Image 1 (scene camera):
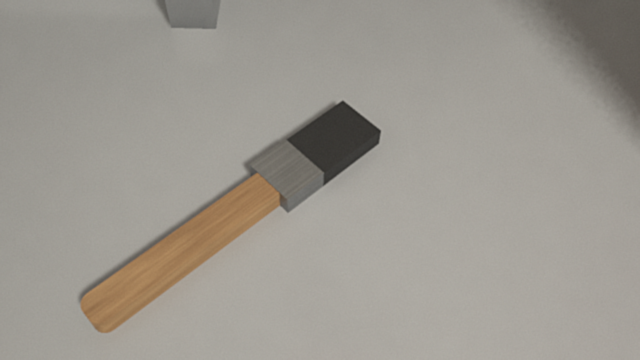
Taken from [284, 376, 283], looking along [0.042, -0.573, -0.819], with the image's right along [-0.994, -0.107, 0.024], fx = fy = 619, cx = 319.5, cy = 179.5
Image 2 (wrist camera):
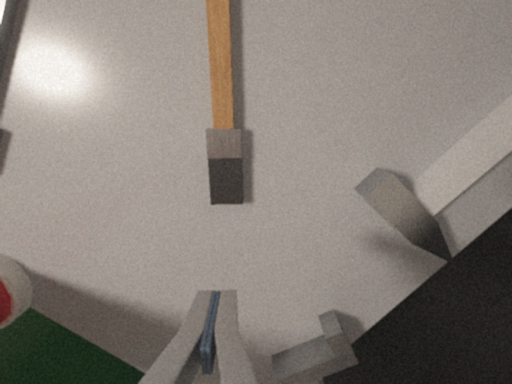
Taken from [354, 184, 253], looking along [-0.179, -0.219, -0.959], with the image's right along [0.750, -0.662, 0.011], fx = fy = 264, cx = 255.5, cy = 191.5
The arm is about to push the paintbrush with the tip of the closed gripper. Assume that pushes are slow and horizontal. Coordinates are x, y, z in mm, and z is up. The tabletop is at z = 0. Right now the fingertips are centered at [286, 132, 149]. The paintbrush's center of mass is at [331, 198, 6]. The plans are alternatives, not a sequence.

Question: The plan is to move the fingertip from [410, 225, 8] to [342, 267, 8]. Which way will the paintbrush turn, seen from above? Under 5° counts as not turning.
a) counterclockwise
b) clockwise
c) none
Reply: a

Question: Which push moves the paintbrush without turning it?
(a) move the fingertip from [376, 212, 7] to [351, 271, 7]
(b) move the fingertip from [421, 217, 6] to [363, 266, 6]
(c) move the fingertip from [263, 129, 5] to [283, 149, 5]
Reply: (c)

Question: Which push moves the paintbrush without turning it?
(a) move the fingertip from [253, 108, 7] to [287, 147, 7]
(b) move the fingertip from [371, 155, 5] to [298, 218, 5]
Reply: (a)

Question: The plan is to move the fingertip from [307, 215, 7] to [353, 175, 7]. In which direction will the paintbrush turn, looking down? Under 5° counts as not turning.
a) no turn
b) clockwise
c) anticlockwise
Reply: c

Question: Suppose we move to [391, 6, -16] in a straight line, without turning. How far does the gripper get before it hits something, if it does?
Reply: About 193 mm

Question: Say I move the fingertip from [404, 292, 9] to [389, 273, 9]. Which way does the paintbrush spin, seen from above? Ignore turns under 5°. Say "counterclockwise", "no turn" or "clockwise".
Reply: no turn

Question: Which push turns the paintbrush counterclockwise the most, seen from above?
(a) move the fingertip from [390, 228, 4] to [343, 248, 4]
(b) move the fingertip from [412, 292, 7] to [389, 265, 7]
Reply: (a)

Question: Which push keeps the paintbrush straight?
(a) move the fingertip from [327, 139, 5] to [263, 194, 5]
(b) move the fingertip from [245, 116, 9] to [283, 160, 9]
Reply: (b)
